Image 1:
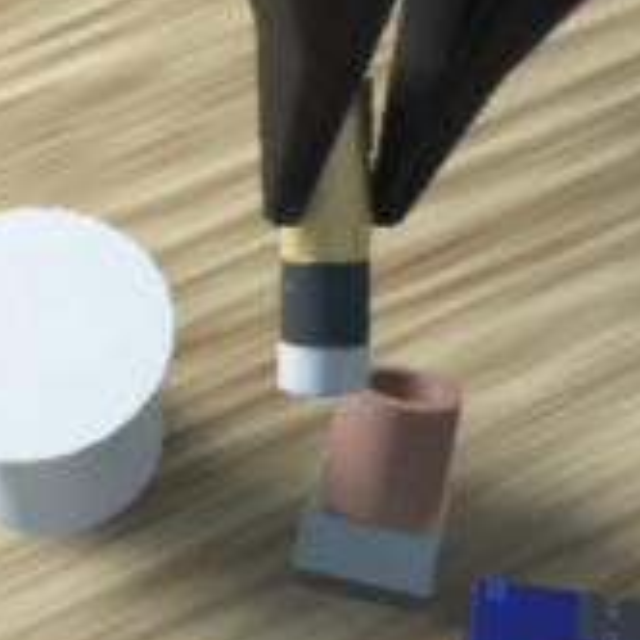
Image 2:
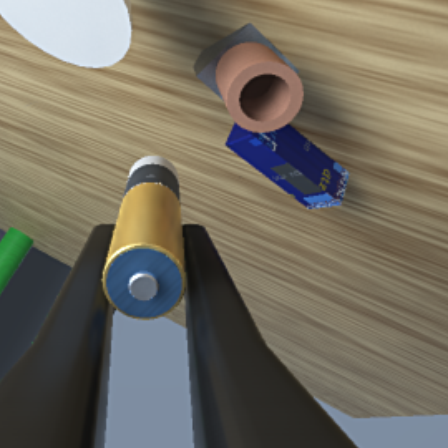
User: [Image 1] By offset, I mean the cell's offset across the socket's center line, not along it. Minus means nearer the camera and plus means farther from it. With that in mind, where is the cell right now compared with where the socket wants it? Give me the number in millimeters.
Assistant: -36.4 mm
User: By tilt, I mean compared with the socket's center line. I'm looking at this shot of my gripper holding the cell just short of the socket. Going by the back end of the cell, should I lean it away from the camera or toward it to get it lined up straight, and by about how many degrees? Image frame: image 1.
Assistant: Toward the camera, 8.3°
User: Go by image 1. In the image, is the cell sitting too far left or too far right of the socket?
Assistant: Left
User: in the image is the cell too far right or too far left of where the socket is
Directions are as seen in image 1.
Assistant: too far left
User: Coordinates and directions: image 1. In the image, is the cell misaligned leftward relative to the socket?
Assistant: Yes
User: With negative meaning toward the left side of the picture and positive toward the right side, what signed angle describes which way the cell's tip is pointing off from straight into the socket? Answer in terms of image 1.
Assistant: +9.4°
